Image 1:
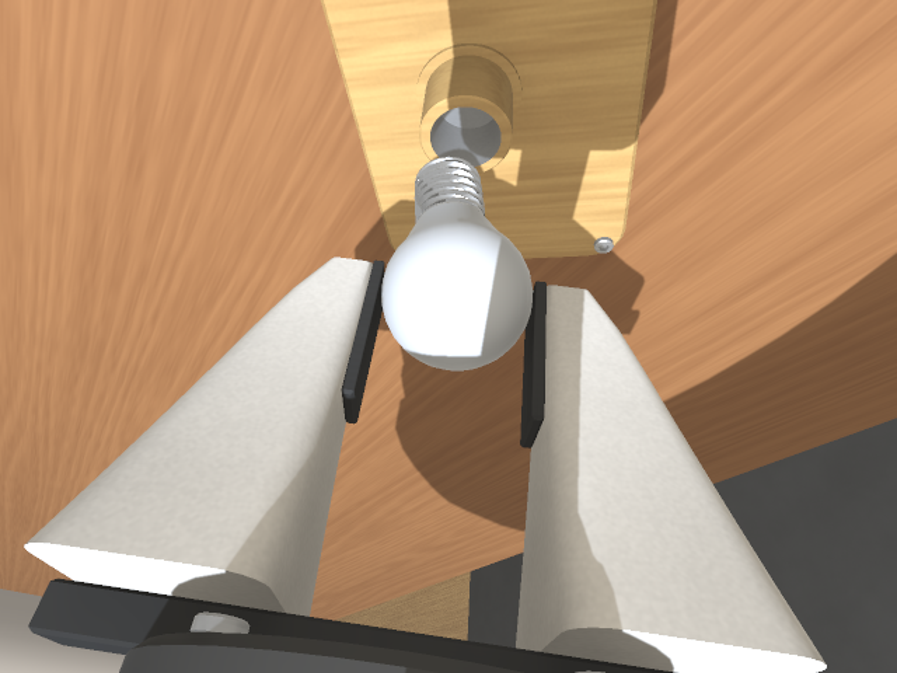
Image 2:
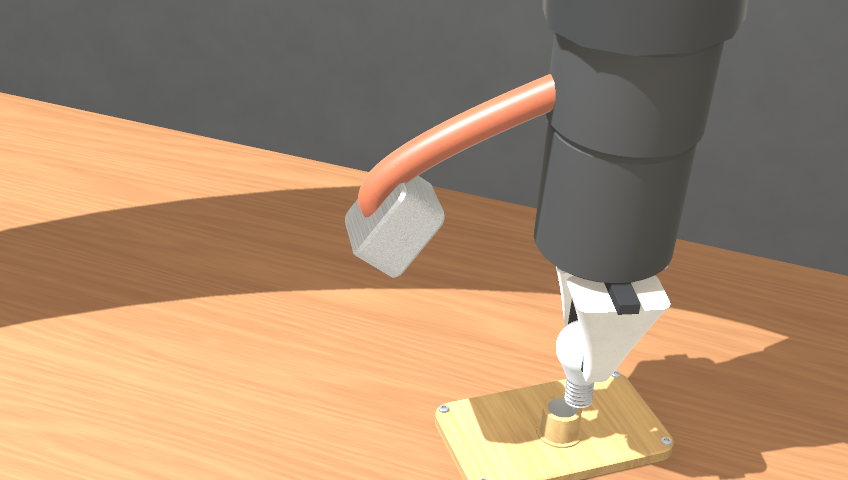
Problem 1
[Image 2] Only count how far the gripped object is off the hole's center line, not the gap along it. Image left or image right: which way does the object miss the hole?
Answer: Image right
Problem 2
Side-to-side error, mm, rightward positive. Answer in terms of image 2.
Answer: 6.9 mm
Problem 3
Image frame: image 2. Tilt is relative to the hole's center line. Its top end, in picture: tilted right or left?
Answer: left
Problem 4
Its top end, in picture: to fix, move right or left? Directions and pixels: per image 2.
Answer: right
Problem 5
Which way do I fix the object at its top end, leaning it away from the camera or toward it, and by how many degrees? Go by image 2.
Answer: Toward the camera, 7°
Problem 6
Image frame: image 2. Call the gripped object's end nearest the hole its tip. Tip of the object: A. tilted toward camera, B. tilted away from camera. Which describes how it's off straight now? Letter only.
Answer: A
